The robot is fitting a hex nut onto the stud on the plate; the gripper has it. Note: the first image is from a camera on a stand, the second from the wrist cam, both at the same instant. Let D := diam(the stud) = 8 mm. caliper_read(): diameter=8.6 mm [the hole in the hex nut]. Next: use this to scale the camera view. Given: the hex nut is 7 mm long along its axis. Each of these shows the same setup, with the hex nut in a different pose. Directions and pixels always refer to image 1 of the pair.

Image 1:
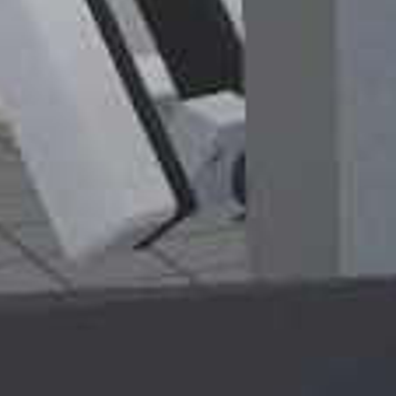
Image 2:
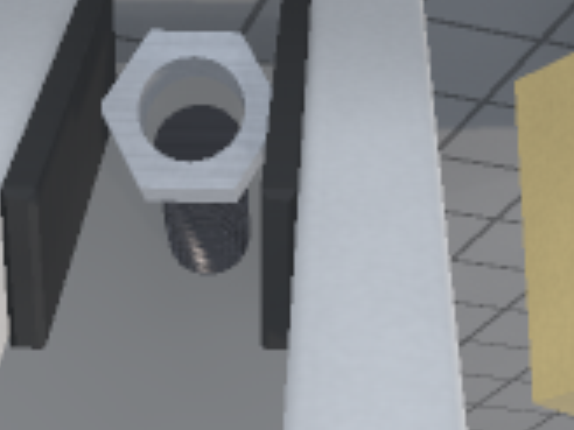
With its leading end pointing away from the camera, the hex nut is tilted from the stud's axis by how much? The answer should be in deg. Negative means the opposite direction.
+5

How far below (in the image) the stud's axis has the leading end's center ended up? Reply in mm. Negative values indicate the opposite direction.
+0.1

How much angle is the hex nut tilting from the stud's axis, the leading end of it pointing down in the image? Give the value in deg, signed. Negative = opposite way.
+13

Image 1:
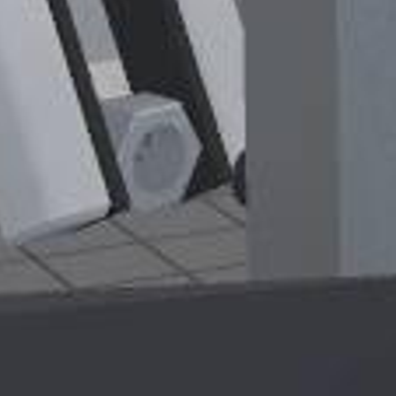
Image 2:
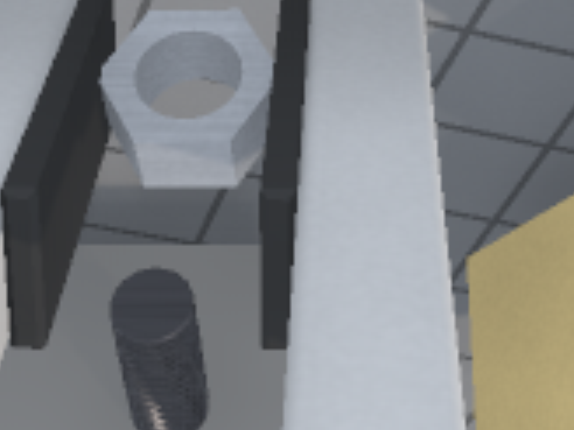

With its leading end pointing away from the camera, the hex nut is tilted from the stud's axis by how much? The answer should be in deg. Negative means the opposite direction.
+2

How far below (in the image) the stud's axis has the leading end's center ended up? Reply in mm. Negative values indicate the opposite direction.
+1.2

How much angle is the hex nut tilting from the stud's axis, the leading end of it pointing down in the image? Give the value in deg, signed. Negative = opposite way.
+2

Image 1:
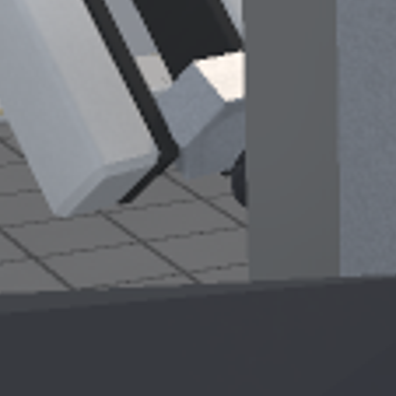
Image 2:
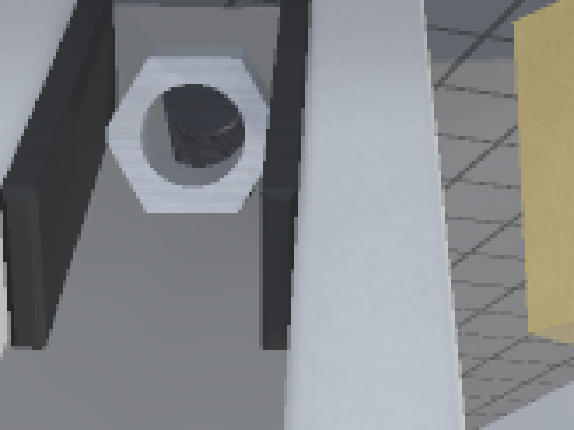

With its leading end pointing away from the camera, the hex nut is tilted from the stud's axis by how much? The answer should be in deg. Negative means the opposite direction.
+14

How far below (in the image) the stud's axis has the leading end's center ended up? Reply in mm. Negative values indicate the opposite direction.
-3.5

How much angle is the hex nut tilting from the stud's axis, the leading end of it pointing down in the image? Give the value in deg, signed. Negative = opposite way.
+32

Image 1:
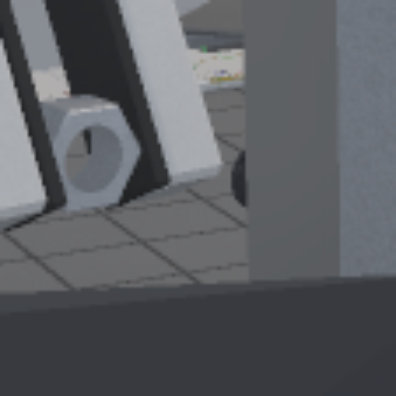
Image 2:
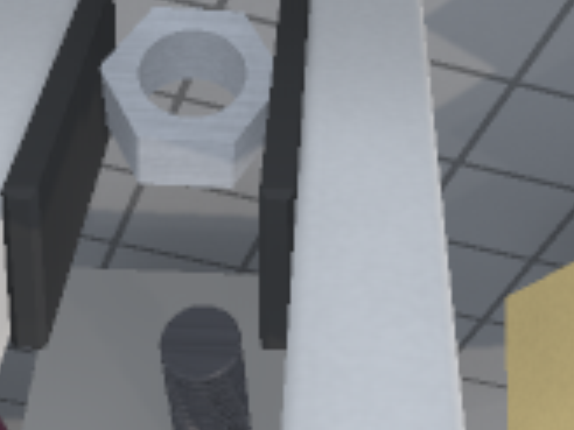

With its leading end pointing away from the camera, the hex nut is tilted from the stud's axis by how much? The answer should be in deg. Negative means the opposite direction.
-4

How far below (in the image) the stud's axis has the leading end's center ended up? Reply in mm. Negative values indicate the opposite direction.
+3.3

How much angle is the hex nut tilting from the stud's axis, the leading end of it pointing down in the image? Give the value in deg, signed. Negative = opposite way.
+2

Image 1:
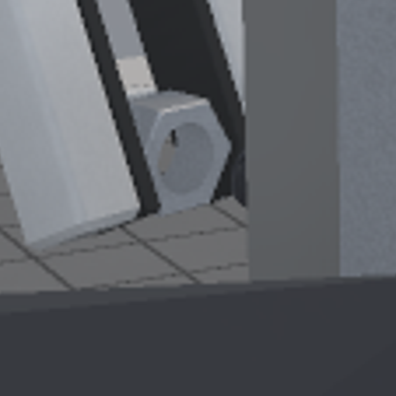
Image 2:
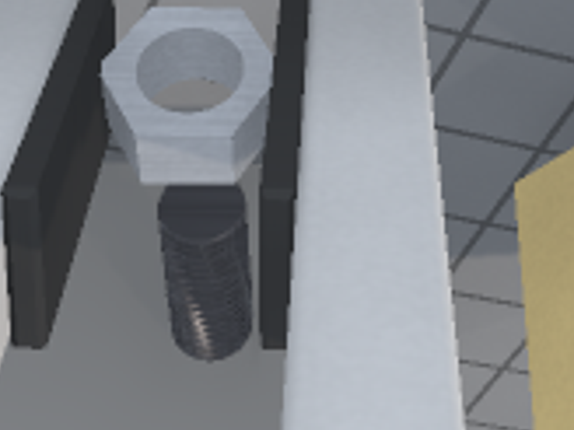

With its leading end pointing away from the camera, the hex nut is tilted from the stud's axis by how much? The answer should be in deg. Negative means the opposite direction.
0

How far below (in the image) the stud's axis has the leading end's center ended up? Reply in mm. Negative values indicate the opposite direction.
+0.3

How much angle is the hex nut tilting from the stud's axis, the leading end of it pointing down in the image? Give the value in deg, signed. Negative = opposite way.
+1

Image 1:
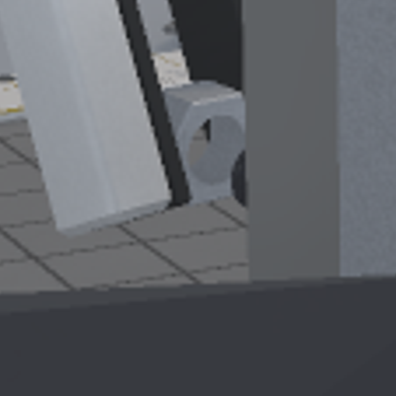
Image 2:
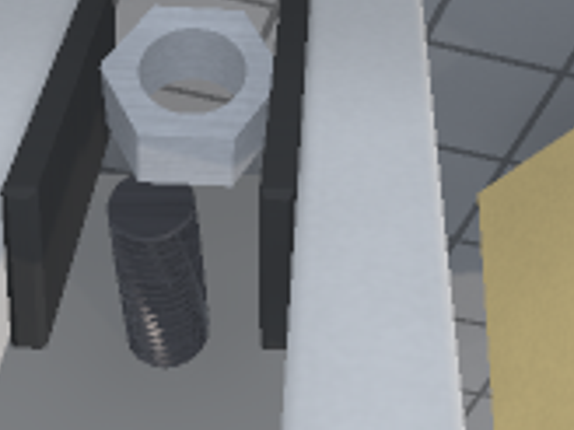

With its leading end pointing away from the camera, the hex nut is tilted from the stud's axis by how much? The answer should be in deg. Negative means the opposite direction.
-3

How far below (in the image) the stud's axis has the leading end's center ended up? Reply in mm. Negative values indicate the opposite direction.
-1.6

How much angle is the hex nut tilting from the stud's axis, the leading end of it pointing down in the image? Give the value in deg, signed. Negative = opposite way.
+5
